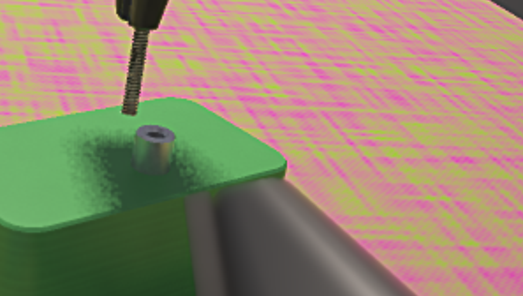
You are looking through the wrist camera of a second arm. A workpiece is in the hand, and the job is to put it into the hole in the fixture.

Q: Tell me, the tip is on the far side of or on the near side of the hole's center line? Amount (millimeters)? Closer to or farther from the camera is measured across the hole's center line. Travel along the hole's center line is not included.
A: 2 mm to the near side
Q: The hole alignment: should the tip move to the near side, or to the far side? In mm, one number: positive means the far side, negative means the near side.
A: 2
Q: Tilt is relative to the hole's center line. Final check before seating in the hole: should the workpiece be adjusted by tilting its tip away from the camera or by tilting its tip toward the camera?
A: It should be adjusted by tilting its tip 11° away from the camera.
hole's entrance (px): (156, 132)
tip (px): (129, 113)
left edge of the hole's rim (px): (146, 131)
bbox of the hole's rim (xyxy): [146, 128, 165, 136]
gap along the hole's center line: 5 mm
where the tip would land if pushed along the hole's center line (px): (126, 131)
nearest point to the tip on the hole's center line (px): (158, 115)
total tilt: 11 degrees
